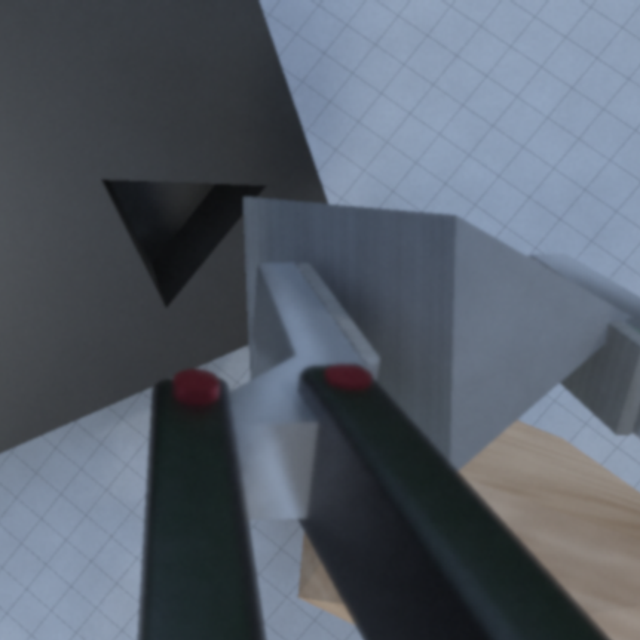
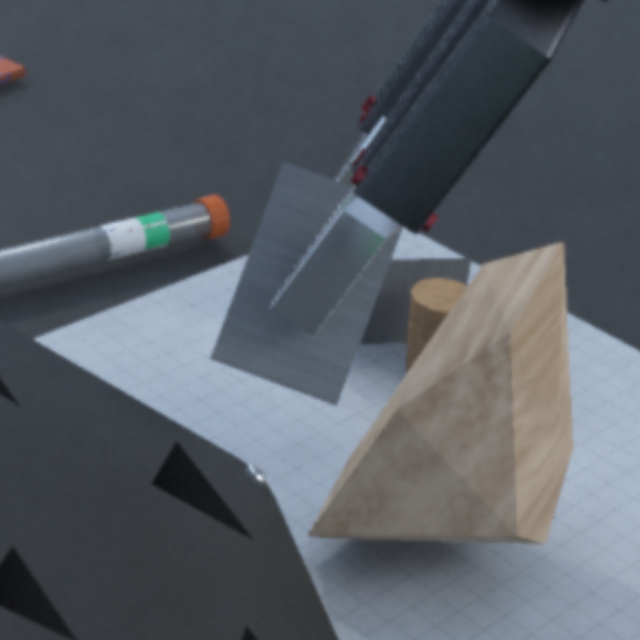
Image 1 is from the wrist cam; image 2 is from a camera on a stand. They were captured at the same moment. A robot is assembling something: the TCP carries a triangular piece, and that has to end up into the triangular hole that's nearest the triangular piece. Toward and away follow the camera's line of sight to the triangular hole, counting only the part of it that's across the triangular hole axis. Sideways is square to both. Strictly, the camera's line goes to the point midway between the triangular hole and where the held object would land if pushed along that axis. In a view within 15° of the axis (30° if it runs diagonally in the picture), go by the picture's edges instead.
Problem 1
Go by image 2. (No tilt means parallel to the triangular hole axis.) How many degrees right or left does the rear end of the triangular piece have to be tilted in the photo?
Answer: 22° right.
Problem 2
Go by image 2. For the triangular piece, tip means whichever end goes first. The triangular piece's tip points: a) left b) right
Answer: b
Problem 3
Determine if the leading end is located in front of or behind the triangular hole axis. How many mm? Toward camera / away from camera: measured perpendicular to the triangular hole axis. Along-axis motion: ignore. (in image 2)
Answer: behind, 13.9 mm
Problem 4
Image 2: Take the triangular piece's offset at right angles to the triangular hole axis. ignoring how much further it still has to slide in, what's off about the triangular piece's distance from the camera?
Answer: it's too far
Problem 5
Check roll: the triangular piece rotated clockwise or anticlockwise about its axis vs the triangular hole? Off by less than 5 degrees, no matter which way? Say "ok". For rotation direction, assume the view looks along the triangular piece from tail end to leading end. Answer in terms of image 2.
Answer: clockwise
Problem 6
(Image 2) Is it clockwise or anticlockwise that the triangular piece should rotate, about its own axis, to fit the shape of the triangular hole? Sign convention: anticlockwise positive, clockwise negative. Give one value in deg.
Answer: 25
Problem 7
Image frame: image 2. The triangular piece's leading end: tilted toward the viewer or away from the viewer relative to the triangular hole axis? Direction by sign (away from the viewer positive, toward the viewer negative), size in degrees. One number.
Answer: -10
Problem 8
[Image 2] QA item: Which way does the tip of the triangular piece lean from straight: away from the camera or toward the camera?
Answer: The tip leans 10° toward the camera.
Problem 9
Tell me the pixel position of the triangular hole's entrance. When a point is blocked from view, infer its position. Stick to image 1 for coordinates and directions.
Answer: [178, 227]
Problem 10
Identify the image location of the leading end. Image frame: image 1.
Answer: [294, 283]
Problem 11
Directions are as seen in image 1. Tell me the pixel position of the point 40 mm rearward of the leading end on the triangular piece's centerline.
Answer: [471, 328]
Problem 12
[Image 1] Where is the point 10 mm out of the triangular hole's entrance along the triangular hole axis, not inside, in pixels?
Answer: [188, 250]
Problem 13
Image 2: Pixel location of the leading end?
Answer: [270, 378]
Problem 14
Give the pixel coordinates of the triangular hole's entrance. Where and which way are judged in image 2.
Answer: [194, 488]
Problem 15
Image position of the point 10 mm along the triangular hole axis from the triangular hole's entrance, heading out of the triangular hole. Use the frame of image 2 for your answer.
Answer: [223, 456]
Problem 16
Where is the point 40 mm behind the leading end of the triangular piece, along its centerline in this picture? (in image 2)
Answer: [331, 213]
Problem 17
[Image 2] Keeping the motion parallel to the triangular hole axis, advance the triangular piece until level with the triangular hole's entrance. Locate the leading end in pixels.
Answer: [195, 459]
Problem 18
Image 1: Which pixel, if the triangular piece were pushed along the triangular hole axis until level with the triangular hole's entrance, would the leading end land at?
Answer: [253, 216]
